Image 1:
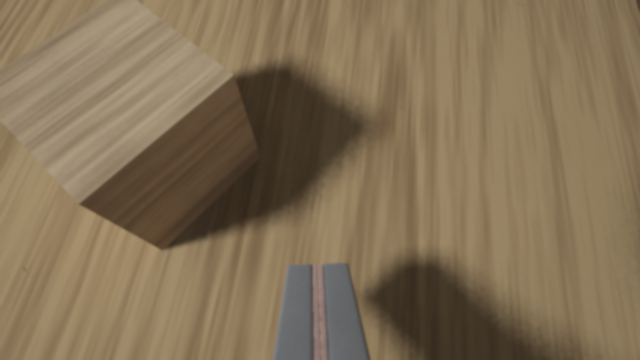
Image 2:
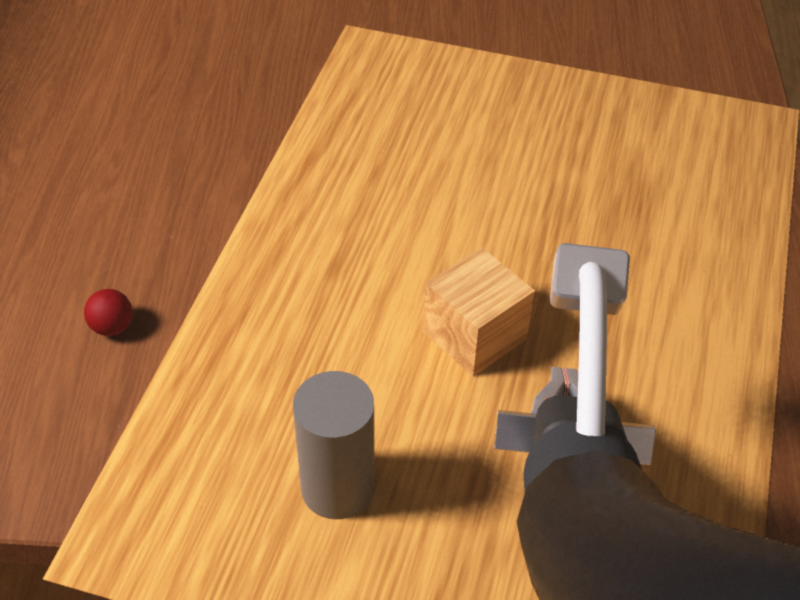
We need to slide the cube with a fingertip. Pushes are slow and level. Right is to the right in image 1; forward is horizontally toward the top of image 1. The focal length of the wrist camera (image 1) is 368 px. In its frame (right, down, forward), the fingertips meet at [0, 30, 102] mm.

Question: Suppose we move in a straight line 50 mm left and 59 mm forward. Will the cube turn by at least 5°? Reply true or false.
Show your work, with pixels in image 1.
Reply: The push goes from [318, 288] to [171, 108].
In image 1, it goes mostly up.
The center of mass is at [143, 129]. Projected to the push's height, it's at [138, 123].
The push's line passes right of the center of mass.
Pushing up, right of the center of mass, turns it counterclockwise.
Answer: true
